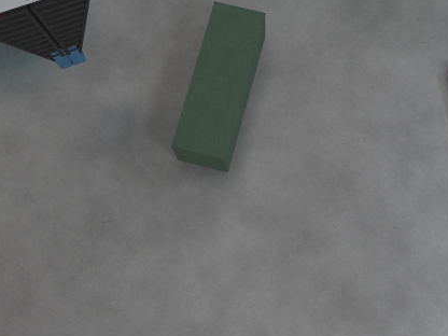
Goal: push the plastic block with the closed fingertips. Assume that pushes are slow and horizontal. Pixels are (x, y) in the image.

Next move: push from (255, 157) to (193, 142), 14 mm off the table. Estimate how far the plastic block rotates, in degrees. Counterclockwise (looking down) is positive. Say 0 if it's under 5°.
-29
